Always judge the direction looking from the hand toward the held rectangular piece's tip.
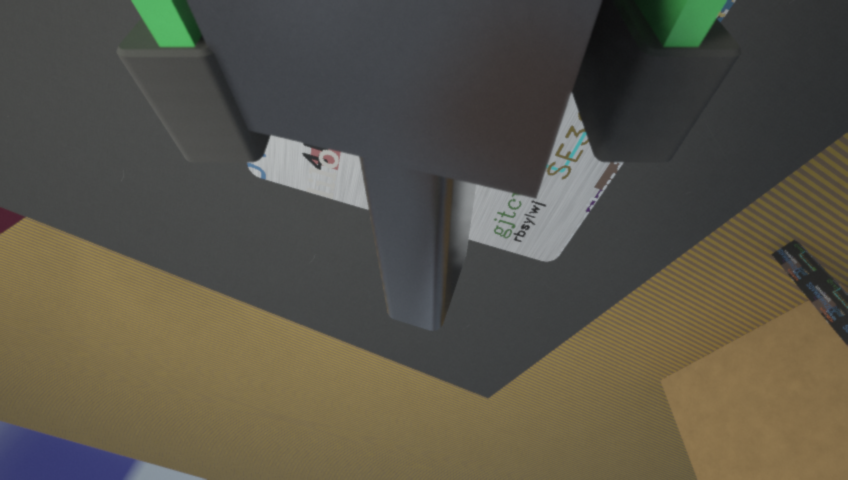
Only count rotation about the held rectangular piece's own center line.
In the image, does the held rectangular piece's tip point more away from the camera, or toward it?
away
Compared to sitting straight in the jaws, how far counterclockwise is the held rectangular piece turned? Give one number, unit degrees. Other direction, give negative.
-19
